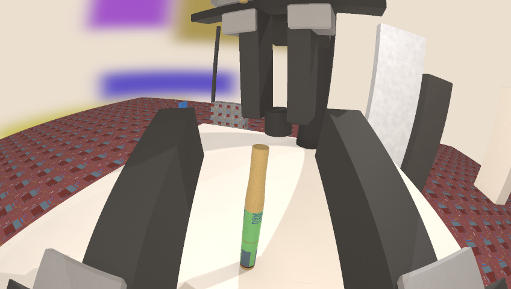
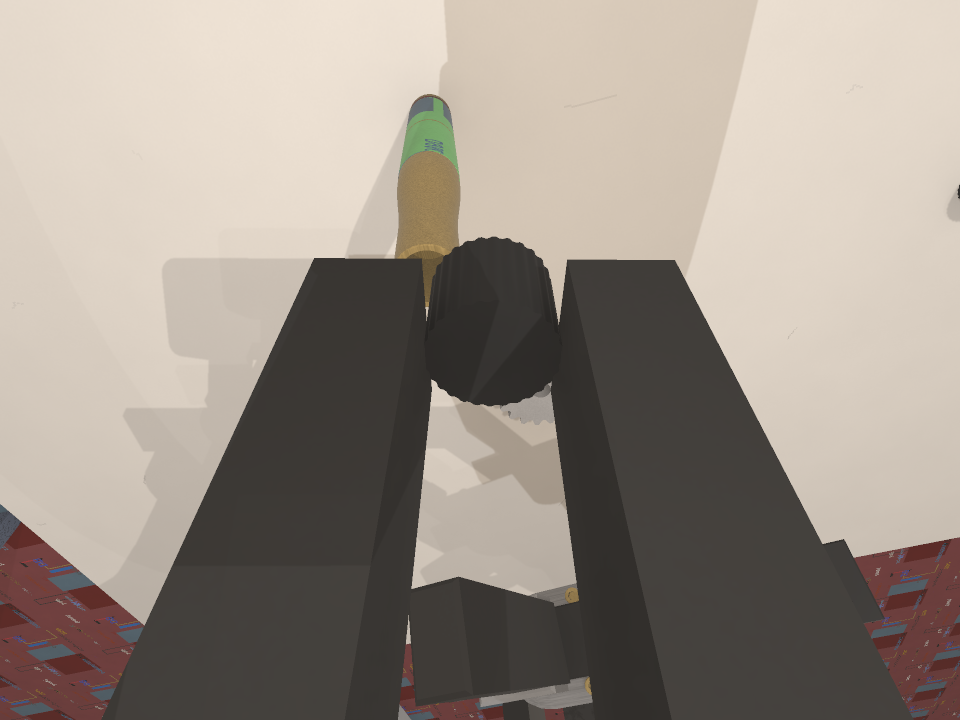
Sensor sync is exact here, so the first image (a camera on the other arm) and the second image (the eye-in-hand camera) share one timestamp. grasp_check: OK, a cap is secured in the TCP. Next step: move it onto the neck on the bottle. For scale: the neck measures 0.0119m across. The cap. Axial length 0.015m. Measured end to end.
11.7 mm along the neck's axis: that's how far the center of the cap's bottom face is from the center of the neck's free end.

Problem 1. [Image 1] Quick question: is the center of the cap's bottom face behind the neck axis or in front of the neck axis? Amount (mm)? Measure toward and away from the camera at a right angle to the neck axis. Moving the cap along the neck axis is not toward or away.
0.4 mm in front

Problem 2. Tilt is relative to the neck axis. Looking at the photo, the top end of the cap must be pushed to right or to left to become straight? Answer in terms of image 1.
right

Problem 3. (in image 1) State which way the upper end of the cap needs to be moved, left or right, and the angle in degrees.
Right, 6.1 degrees

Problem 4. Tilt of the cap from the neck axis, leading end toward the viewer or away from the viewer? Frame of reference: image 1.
Away

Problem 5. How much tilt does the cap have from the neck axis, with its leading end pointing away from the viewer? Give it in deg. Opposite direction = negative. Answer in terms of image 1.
3.8
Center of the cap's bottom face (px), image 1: (278, 132)
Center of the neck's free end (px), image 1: (260, 146)
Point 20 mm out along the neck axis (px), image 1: (263, 118)
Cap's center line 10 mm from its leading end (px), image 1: (278, 117)
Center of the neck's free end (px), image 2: (427, 277)
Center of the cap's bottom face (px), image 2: (491, 290)
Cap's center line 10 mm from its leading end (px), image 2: (492, 331)
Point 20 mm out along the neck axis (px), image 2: (426, 341)
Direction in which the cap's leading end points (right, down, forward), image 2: [0.00, -0.66, 0.75]
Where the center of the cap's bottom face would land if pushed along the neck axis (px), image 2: (485, 257)
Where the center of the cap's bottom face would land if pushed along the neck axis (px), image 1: (275, 148)

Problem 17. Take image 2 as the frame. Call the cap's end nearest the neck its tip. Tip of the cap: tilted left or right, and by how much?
Right by 4.6°

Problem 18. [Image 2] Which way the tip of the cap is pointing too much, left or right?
It points too much to the right.

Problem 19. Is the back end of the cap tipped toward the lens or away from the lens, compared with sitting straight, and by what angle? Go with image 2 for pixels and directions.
Away from the lens, 5.5°

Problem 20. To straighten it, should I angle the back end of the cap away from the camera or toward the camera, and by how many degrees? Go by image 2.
Toward the camera, 5.5 degrees

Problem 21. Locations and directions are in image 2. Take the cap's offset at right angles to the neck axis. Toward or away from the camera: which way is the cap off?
Toward the camera
